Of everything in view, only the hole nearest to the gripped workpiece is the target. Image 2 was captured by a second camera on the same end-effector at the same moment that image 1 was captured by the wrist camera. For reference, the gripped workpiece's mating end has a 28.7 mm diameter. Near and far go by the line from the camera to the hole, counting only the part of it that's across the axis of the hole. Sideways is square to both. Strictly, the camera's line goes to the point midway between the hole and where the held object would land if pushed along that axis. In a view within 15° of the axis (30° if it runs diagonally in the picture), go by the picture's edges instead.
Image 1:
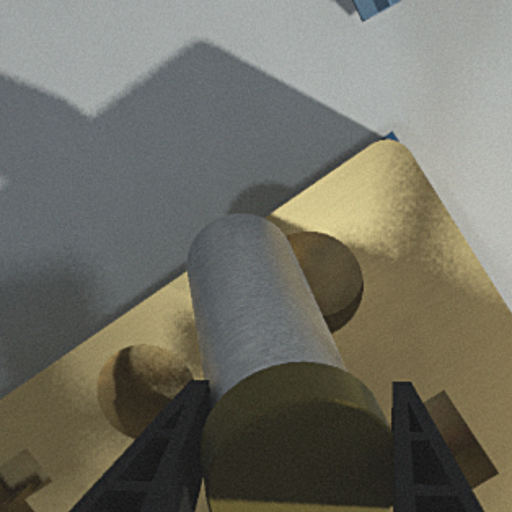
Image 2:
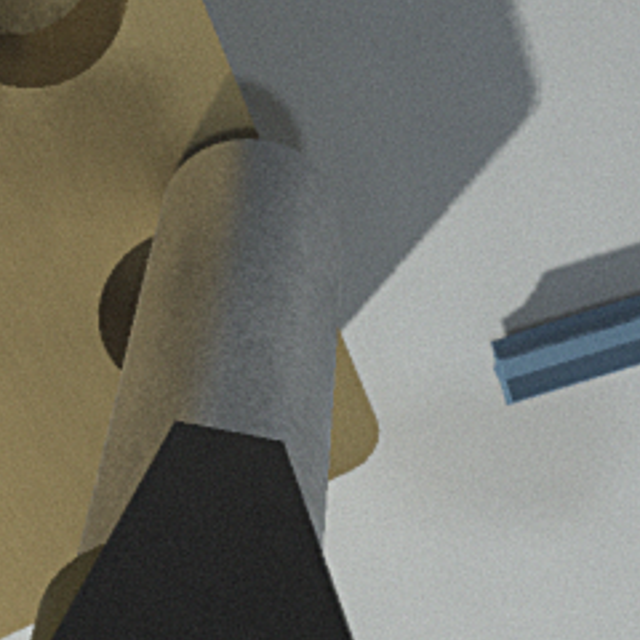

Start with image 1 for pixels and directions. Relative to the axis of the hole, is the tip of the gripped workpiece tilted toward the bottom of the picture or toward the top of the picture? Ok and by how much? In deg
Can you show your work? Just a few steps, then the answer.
Tip at (240, 264)
50 mm back along its center line: (266, 349)
If it were straight, that would be at (205, 295)
The difference has a component of 57.4 px toward the bottom of the picture
At about 4.54 px/mm, that's 57.4 / 4.54 = 12.6 mm
Its tail end leans asin(12.6 / 50) = 15° that way, so its tip points toward the top of the picture
Answer: 15° up

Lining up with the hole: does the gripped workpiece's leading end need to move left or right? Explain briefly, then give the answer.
Tip at (240, 264), hole at (309, 285)
Gap along the axis ≈ 5.2 mm
Pushed straight in, it lands at (243, 262)
Its miss has a component of 65.9 px left
Scale that way ≈ 3.62 px/mm
Offset = 65.9 / 3.62 = 18.2 mm
Answer: Right

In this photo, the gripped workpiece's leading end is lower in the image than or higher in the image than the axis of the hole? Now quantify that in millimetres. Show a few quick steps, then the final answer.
Tip at (240, 264), hole at (309, 285)
Gap along the axis ≈ 5.2 mm
Pushed straight in, it lands at (243, 262)
Its miss has a component of 22.8 px toward the top of the picture
Scale that way ≈ 3.62 px/mm
Offset = 22.8 / 3.62 = 6.3 mm
Answer: 6.3 mm higher

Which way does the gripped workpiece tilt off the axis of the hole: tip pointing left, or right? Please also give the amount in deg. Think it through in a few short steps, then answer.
Tip at (240, 264)
50 mm back along its center line: (266, 349)
If it were straight, that would be at (205, 295)
The difference has a component of 56.2 px right
At about 4.59 px/mm, that's 56.2 / 4.59 = 12.2 mm
Its tail end leans asin(12.2 / 50) = 14° that way, so its tip points left
Answer: 14° left
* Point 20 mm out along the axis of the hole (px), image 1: (304, 297)
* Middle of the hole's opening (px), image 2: (188, 313)
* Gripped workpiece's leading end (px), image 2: (252, 223)
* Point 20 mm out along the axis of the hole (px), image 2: (212, 366)
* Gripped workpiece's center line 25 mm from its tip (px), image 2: (238, 316)
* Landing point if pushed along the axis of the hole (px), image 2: (245, 211)
